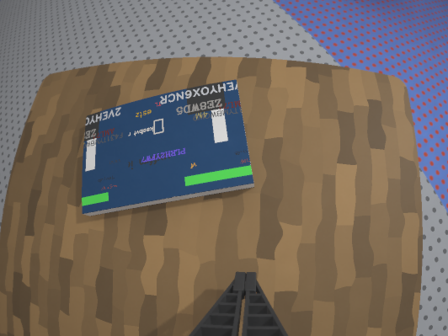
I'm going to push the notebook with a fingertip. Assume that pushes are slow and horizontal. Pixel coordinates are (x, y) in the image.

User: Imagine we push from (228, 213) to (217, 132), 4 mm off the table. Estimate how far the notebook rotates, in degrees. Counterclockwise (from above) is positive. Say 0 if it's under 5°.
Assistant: 27
